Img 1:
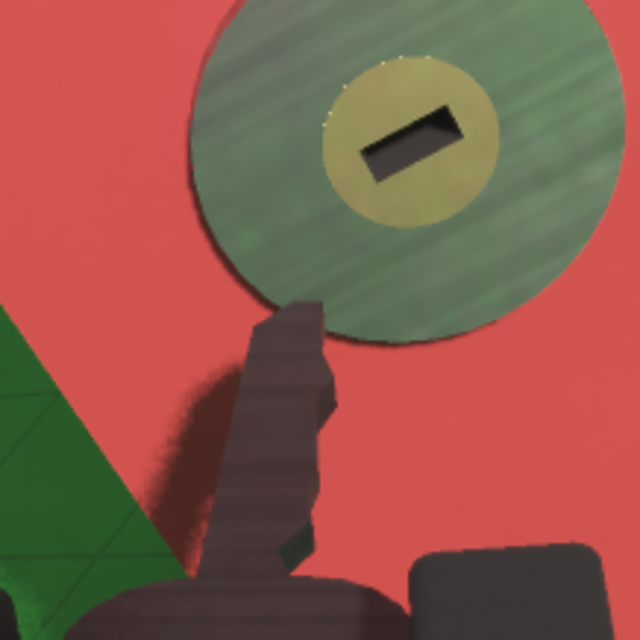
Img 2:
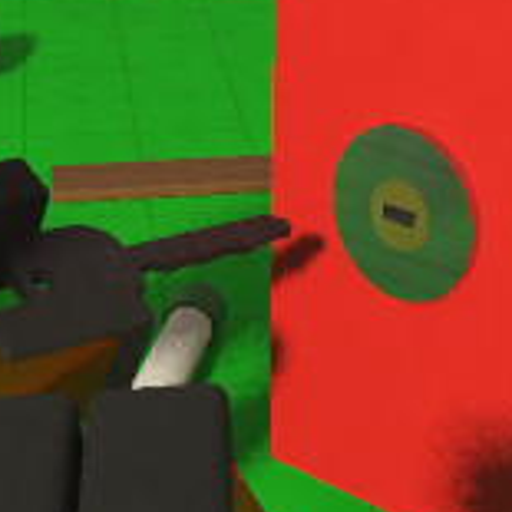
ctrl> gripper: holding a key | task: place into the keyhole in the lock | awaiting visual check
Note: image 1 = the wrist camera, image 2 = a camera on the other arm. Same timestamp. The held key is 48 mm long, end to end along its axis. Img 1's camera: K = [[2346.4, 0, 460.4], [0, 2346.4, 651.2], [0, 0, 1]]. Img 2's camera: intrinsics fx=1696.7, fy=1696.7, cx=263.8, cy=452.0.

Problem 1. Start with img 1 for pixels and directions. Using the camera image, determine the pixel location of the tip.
(309,316)
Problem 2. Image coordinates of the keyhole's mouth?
(411,143)
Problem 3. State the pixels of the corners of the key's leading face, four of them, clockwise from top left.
(292,301), (322,300), (325,331), (296,331)
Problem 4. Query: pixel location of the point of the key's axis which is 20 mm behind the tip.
(274,498)
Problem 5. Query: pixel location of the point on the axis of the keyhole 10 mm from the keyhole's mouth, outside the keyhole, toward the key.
(432,201)
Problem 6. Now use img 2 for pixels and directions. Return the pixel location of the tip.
(288,227)
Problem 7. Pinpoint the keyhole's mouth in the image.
(399,215)
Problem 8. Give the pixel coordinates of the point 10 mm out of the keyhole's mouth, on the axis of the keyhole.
(359,232)
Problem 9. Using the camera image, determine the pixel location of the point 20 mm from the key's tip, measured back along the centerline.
(183,252)
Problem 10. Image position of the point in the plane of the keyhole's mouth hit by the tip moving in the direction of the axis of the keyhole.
(353,201)
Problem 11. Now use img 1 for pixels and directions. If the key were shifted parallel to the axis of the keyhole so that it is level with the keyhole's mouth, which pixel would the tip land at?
(285,213)
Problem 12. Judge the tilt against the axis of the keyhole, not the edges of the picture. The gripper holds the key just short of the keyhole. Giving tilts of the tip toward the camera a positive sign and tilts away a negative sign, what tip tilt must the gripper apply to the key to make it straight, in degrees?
-2°
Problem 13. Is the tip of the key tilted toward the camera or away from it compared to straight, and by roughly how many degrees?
Toward the camera, 2°
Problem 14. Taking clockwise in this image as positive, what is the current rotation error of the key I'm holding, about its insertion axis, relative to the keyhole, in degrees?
+23°
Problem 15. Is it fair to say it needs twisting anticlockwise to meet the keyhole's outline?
Yes
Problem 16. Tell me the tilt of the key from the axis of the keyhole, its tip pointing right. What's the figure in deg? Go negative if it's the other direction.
12
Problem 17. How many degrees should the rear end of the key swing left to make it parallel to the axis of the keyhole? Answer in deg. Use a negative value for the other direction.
-12
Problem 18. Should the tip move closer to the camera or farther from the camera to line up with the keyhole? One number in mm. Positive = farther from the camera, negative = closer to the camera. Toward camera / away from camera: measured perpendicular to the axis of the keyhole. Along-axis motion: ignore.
-2
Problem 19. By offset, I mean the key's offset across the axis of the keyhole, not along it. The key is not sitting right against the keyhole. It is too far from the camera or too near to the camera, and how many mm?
Too far from the camera, by 2 mm.
